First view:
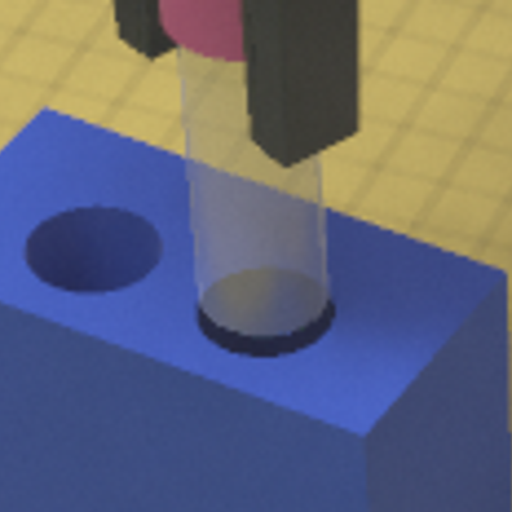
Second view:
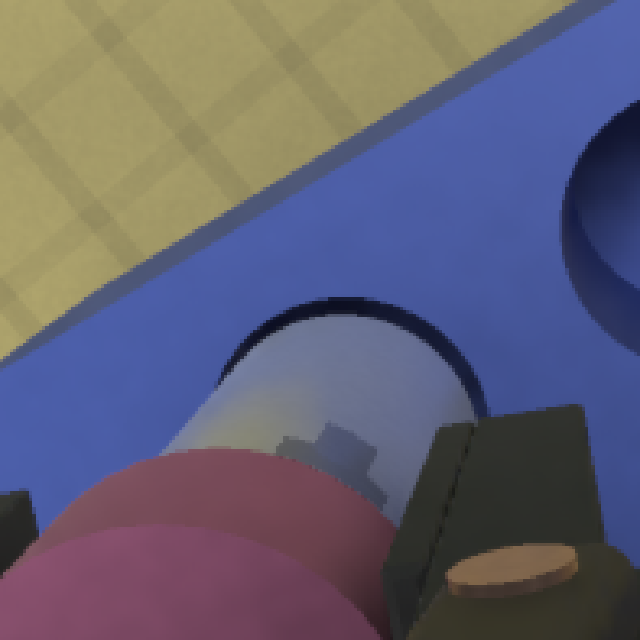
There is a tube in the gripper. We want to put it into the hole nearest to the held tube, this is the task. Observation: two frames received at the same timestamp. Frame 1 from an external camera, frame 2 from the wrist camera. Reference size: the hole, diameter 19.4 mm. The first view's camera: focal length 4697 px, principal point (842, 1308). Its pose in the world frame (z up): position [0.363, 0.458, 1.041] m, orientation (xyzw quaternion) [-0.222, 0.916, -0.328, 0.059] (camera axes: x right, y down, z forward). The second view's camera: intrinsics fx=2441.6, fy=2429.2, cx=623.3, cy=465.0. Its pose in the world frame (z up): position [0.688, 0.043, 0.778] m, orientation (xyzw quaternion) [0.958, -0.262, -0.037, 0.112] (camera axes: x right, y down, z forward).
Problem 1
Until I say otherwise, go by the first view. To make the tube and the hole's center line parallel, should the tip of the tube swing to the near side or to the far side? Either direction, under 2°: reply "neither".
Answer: neither
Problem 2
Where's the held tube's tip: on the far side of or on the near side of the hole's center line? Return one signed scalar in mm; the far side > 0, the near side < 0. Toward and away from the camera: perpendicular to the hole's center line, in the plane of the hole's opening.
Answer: +0.1
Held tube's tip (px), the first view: (264, 299)
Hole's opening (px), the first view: (265, 312)
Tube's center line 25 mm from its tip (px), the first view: (253, 152)
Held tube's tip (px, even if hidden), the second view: (347, 443)
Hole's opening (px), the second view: (349, 436)
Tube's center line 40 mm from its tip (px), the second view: (252, 618)
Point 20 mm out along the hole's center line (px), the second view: (309, 510)
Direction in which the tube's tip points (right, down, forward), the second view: [0.01, -0.23, 0.97]
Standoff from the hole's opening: 2.1 mm
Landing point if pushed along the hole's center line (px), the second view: (351, 436)
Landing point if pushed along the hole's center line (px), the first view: (265, 311)
